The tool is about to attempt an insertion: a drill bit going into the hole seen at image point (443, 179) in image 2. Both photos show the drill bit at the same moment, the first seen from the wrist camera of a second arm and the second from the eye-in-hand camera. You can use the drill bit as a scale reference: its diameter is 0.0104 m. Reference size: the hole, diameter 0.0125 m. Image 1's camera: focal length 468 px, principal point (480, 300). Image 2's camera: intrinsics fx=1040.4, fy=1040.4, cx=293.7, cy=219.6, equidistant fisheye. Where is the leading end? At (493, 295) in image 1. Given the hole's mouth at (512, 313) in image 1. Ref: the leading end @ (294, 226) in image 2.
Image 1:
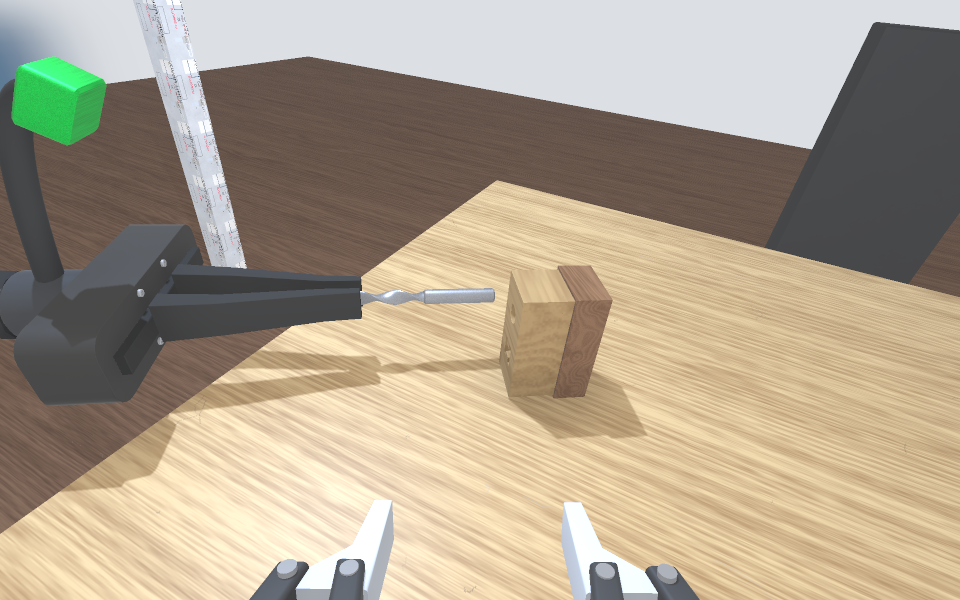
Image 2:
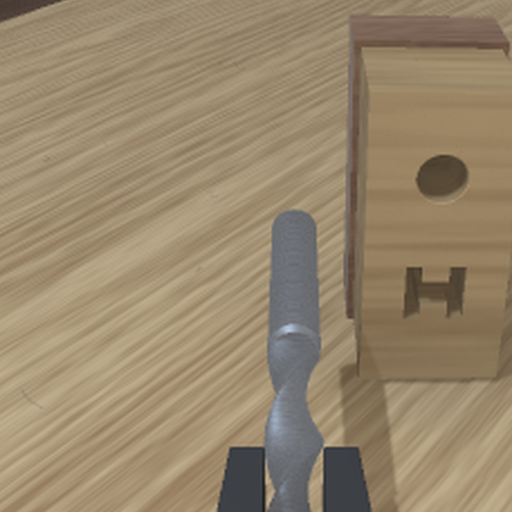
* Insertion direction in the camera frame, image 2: [0.00, -0.47, 0.88]
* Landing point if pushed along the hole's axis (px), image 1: (501, 295)
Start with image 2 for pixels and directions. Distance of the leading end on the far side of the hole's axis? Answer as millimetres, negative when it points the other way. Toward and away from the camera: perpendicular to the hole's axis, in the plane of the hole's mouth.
4.0
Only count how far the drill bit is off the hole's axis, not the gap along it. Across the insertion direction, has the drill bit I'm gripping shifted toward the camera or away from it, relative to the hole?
It has shifted away from the camera.
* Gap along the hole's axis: 5.6 mm
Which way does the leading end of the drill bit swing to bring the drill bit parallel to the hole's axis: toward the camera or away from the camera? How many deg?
0.0°
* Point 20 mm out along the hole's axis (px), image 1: (482, 314)
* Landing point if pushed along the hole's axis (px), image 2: (294, 215)
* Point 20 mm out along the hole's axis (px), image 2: (454, 218)
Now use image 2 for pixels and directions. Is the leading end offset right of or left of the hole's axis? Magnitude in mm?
Left, 36.4 mm
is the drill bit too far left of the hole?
yes
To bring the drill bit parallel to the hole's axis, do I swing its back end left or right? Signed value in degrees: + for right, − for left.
0.0
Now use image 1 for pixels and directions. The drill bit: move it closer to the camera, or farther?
Closer
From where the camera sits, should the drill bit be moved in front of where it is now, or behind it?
in front
